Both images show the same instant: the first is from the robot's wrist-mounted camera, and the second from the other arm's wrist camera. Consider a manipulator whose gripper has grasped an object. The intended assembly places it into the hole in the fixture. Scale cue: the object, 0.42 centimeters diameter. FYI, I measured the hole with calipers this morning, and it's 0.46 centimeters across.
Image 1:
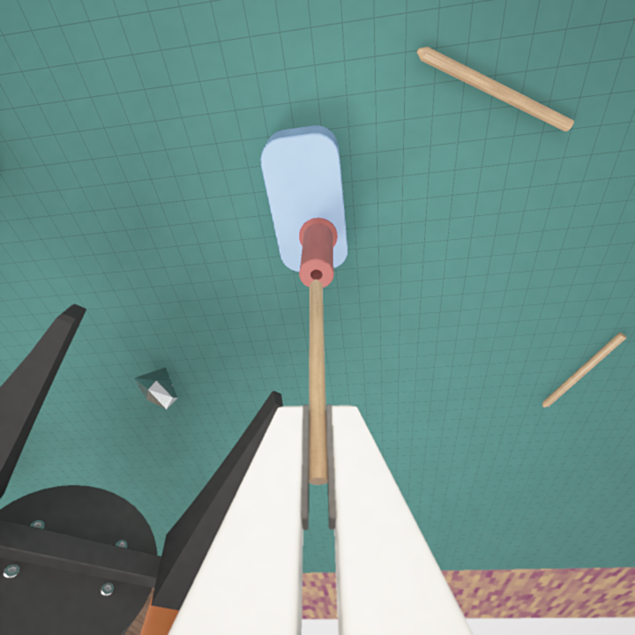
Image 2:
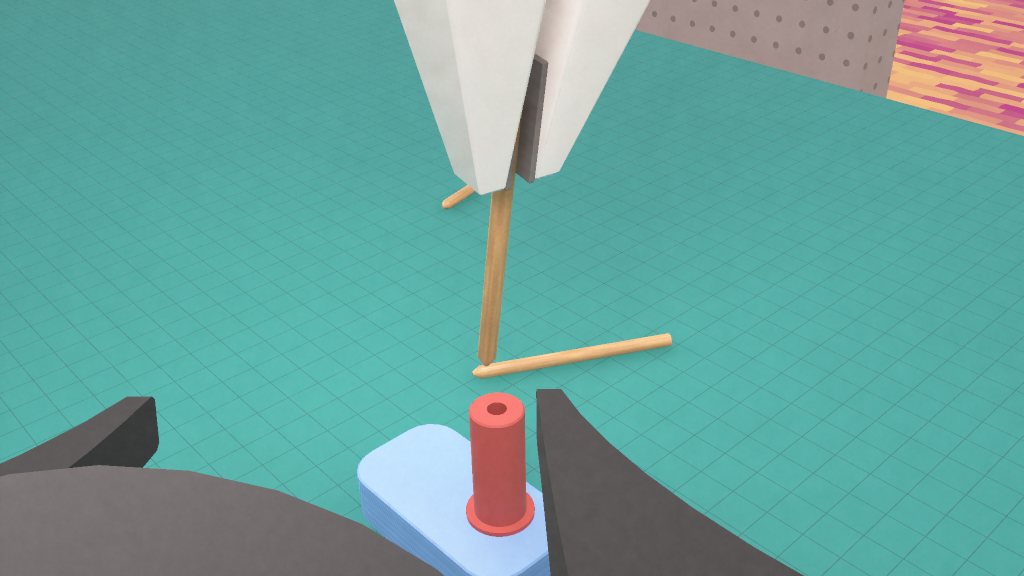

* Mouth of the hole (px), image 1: (316, 274)
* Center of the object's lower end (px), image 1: (316, 280)
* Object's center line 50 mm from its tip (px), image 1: (317, 414)
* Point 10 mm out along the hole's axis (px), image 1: (315, 290)
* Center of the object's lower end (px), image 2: (486, 364)
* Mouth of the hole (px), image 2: (496, 408)
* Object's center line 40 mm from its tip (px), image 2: (500, 214)
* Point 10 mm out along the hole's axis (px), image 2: (495, 373)
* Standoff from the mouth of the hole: 10.0 mm
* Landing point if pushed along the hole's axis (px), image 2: (487, 400)
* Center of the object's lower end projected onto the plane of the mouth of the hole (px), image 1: (316, 265)

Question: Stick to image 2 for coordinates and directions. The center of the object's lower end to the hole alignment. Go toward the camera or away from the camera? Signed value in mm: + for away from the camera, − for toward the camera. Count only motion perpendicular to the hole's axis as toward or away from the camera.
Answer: -3.3

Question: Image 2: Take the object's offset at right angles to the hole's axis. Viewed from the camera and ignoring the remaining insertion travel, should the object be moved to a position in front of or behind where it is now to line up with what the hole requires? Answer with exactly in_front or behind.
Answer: in_front

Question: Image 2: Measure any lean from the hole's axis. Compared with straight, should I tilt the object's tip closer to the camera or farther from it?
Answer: Closer to the camera.

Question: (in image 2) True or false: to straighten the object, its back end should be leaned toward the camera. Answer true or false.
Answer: false

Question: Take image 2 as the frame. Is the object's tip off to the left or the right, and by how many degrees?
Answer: The left, 5.9°

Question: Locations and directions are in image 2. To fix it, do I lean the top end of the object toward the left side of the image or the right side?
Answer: Left side

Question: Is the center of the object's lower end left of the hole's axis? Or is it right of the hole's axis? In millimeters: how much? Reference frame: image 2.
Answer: Left, 2.0 mm

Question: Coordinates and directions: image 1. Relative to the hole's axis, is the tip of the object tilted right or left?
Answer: Left

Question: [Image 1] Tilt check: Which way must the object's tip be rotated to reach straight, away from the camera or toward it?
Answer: The tip must be rotated 8.0° away from the camera.

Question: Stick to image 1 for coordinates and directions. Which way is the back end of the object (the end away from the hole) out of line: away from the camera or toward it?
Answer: Away from the camera
